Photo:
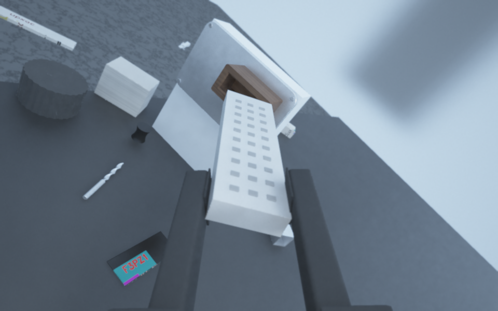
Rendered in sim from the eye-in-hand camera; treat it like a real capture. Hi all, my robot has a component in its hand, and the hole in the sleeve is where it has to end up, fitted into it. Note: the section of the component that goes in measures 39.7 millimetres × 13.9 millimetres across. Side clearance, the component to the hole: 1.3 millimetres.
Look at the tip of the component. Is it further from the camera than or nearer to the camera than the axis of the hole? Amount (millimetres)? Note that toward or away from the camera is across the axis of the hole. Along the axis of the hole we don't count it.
11.9 mm nearer
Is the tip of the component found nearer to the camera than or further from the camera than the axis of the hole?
nearer
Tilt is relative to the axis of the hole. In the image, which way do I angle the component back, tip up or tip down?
Tip down
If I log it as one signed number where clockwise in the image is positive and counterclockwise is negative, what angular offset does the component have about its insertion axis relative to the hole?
-15°
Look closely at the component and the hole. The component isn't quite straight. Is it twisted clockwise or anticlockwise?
anticlockwise
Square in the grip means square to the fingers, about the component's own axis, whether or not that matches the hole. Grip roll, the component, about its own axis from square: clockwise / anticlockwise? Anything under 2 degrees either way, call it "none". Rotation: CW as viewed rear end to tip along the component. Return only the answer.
clockwise
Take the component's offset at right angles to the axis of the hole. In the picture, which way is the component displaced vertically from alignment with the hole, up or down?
Down
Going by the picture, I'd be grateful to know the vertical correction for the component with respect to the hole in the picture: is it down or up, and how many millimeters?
Up, 8.3 mm
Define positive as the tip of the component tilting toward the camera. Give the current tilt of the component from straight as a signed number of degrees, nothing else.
-23
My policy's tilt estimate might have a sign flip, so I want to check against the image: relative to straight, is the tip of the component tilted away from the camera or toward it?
The tip is tilted away from the camera.
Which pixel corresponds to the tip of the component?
(247, 104)
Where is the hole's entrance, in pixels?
(239, 95)
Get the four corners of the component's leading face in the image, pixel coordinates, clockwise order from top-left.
(227, 89), (271, 104), (265, 117), (223, 104)
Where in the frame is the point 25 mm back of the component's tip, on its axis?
(247, 117)
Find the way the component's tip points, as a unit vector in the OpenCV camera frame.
[-0.01, -0.55, 0.83]
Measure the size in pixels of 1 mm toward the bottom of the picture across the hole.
1.1
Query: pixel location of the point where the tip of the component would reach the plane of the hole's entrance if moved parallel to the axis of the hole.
(252, 103)
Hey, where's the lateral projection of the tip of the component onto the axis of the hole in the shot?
(233, 96)
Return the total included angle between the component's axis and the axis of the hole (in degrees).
32
